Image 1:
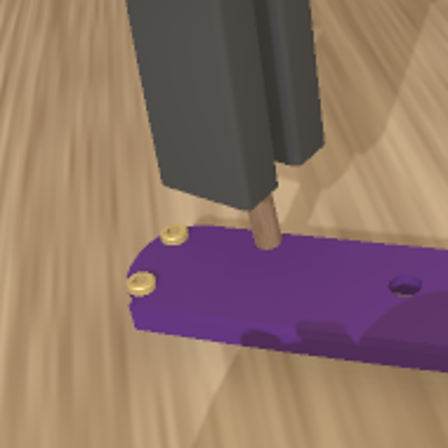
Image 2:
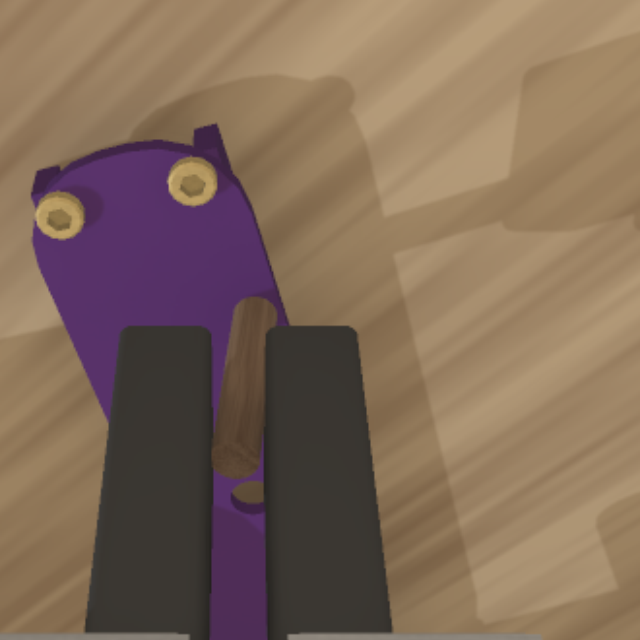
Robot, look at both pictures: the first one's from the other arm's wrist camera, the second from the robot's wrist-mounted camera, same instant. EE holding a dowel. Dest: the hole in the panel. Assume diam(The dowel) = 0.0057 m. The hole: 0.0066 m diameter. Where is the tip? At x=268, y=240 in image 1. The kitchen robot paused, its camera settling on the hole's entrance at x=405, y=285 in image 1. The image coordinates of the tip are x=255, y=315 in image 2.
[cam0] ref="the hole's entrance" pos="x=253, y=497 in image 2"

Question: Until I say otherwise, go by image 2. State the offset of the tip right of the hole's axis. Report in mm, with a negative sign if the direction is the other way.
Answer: 0.7
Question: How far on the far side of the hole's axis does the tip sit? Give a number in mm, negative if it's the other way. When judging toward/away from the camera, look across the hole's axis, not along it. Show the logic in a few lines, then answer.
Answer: Image 2: tip at x=255, y=315, hole at x=253, y=497
Image 1: tip at x=268, y=240, hole at x=405, y=285
Let g be the gap along the axis, d the offset away from image 2's camera, and s the offset to the right in image 2
s ≈ 0.7 mm
In image 2 it looks -23.6 mm out along the axis: 0.67 g + 0.74 d = -23.6
In image 1 it looks 10.8 mm out along the axis: 0.77 g - 0.32 d + 0.55 s = 10.8
Solving: g = 0.2 mm, d = -32.1 mm
Final answer: -32.1
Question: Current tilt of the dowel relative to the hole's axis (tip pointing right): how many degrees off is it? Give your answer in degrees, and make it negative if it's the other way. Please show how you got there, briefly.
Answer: Tip at x=255, y=315
20 mm back along its center line: x=241, y=411
If it were straight, that would be at x=257, y=411
The difference has a component of 15.5 px left
At about 8.51 px/mm, that's 15.5 / 8.51 = 1.8 mm
Its rear end leans asin(1.8 / 20) = 5° that way, so its tip points right
Final answer: 5
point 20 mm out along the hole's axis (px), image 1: x=400, y=200
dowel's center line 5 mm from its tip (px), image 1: x=264, y=222
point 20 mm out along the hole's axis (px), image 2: x=254, y=598
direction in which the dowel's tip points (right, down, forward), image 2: [0.09, -0.64, 0.76]
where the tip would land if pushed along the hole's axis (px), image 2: x=255, y=313
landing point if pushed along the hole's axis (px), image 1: x=268, y=242
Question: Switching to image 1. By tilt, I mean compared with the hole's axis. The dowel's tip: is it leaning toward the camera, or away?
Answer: away
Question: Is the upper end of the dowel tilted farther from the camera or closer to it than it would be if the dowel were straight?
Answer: closer
